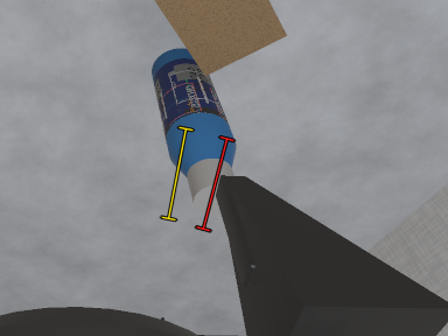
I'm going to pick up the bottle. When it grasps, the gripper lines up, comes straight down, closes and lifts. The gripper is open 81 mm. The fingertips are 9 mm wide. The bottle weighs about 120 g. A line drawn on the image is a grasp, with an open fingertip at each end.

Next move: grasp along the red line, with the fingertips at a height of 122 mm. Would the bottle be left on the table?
No.
